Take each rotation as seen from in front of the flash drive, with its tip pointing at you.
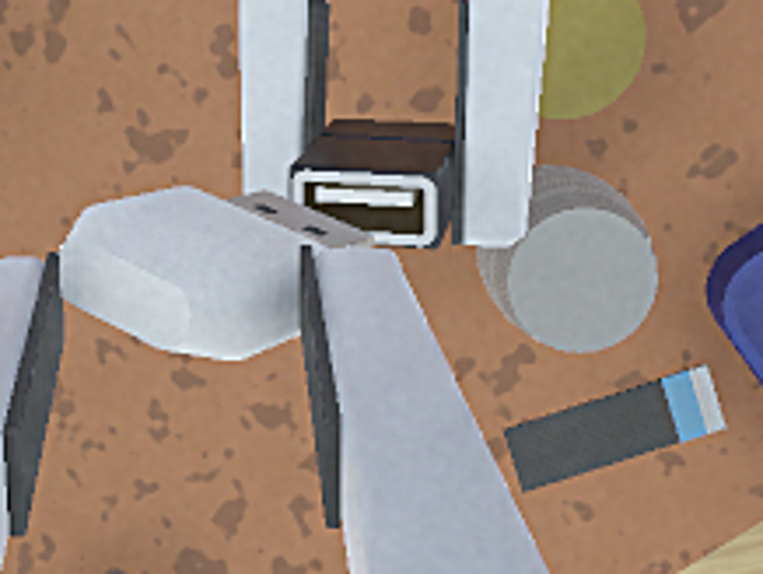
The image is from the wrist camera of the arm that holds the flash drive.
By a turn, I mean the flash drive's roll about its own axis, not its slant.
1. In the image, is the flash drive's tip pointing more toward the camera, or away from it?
Away
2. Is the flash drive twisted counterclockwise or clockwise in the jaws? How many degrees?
Counterclockwise, 19°
